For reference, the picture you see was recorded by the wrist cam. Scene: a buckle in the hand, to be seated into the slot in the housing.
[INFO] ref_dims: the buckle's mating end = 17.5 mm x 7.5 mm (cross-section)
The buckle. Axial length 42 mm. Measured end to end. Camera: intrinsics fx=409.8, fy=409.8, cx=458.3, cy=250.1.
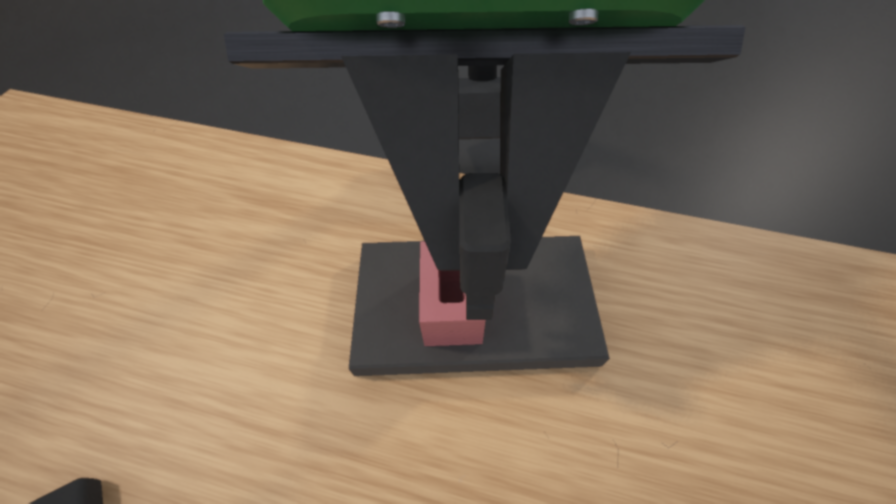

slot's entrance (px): [451, 278]
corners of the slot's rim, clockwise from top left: [437, 255], [462, 254], [465, 302], [438, 303]
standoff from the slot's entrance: 14.9 mm
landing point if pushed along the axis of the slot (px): [476, 315]
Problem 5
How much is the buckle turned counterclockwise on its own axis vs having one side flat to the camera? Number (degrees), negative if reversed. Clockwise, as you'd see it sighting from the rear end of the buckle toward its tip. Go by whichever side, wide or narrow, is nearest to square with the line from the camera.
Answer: +5.0
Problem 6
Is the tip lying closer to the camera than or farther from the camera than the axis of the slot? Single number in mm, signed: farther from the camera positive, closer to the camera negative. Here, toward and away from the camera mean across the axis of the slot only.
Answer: -13.9
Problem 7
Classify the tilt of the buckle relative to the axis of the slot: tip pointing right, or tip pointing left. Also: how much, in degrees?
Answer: right, 0.4 deg
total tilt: 0.4 deg
